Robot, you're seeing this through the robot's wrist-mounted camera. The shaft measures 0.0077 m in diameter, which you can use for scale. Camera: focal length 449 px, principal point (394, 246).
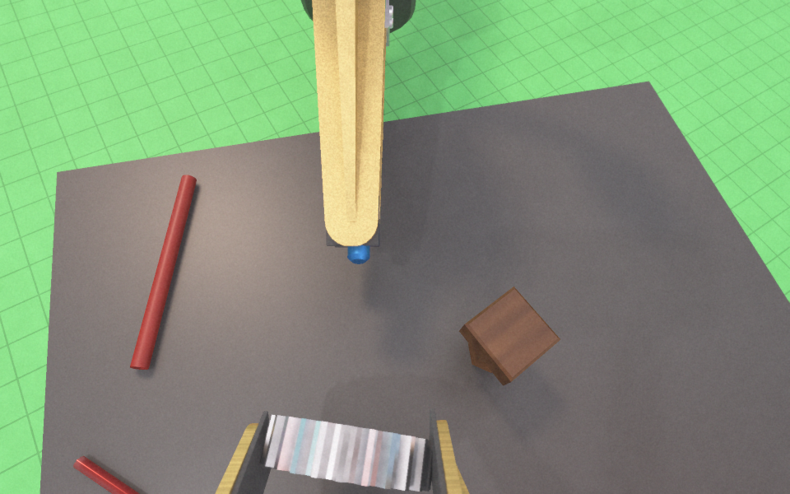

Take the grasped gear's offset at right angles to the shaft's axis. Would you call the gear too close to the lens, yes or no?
Yes
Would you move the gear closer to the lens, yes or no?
No
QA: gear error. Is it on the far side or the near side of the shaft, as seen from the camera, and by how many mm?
Near side, 2 mm
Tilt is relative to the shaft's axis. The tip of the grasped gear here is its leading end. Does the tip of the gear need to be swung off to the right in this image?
No.
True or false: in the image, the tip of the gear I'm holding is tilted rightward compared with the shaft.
True
